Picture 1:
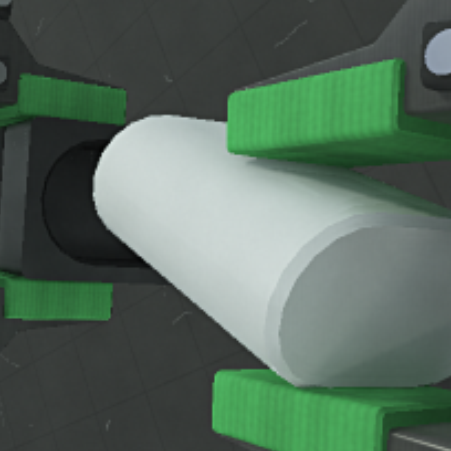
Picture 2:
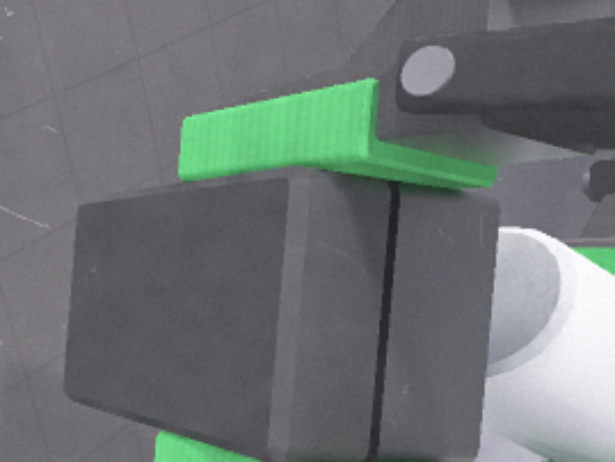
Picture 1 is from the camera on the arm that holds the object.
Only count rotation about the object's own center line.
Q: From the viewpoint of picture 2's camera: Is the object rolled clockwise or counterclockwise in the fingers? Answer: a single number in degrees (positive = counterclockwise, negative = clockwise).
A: 0
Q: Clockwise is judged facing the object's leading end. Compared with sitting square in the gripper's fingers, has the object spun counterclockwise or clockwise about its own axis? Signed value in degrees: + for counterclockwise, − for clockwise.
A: 0
